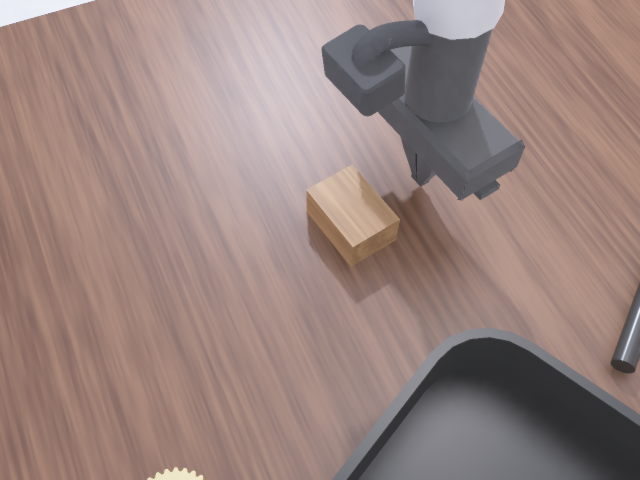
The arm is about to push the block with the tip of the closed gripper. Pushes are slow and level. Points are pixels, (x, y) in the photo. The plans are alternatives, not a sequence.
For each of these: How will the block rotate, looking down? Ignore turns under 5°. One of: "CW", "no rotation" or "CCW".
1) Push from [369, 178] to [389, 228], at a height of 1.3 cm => CW
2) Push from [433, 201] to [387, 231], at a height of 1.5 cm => CW
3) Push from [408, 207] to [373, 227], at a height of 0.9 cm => CW
